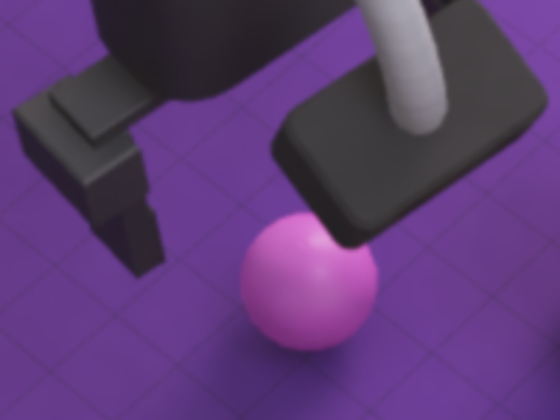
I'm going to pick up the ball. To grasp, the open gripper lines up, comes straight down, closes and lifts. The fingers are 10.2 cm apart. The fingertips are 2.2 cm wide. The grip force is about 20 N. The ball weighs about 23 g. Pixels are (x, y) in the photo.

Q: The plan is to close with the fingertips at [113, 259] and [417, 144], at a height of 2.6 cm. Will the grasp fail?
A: Yes
